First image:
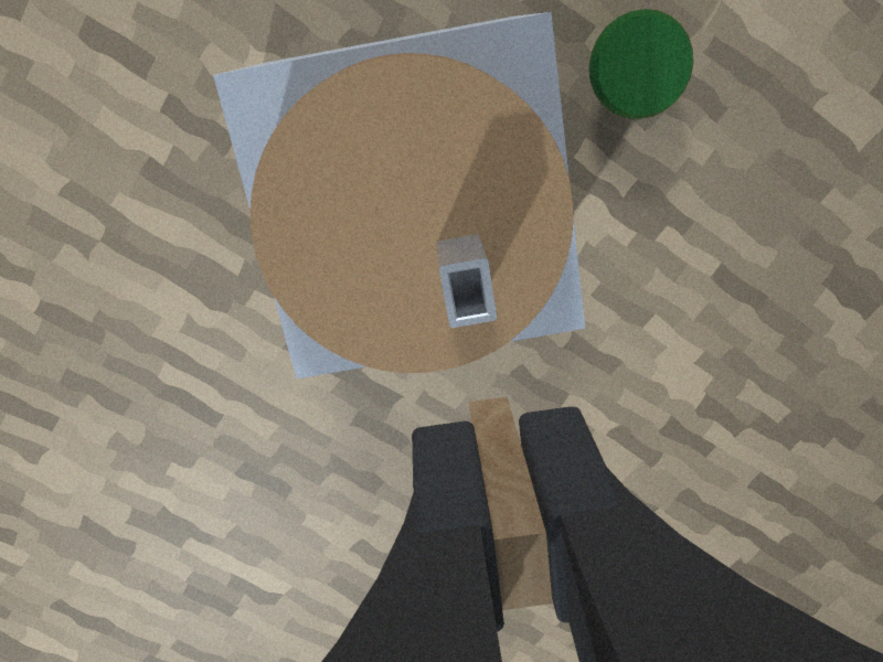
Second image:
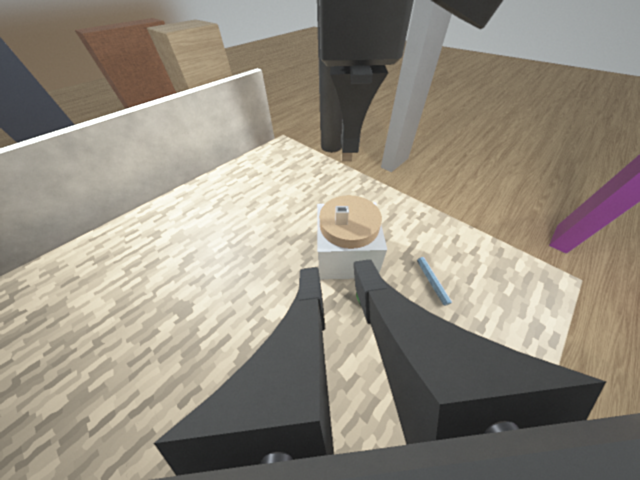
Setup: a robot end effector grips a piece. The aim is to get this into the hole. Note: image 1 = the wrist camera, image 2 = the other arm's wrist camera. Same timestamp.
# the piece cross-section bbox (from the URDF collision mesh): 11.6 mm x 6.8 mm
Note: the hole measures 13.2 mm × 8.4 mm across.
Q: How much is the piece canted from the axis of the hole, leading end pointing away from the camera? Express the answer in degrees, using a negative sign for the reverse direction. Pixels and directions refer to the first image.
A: 0
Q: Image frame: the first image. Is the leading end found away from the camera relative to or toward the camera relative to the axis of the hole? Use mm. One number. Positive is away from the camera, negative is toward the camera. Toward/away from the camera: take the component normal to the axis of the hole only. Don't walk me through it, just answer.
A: -1.6
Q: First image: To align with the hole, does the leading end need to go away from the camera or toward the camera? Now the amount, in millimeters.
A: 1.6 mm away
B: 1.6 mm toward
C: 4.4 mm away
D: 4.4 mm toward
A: A
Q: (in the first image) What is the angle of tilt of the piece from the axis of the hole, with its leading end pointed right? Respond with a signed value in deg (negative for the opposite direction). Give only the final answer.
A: 0
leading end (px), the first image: [491, 428]
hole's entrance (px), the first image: [468, 293]
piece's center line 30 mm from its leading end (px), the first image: [514, 532]
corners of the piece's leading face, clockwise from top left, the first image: [468, 401], [507, 396], [513, 453], [475, 458]
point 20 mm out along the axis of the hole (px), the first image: [474, 320]
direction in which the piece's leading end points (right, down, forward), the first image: [-0.05, -0.38, 0.92]
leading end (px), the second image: [346, 159]
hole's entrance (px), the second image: [342, 209]
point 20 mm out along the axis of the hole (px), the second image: [342, 198]
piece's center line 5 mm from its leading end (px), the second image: [346, 155]
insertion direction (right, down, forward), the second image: [0.03, 0.62, 0.78]
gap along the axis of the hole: 77.1 mm
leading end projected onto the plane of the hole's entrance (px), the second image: [343, 208]
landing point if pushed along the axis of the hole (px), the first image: [462, 289]
